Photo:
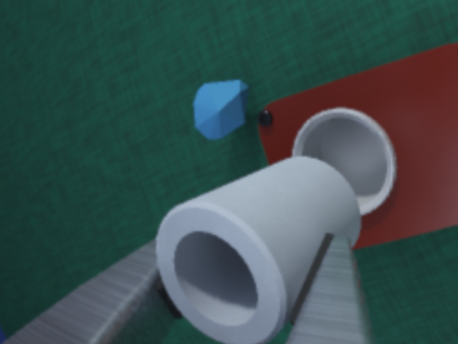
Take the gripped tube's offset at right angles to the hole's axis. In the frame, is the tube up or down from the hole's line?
It's down from the line in the frame.

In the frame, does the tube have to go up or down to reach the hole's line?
It has to go up in the frame.

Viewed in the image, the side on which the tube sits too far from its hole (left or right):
Right

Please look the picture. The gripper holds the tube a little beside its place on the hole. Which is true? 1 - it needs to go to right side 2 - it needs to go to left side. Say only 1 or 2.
2
